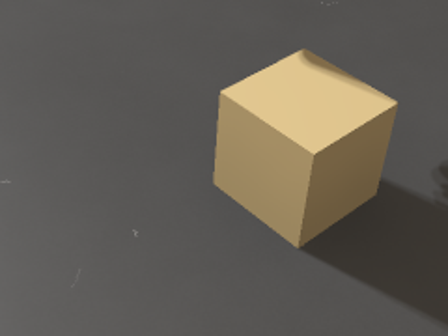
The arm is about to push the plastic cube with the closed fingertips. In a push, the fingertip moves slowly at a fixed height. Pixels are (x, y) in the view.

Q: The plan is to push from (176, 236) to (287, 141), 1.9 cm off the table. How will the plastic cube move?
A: It slides along with almost no turn.
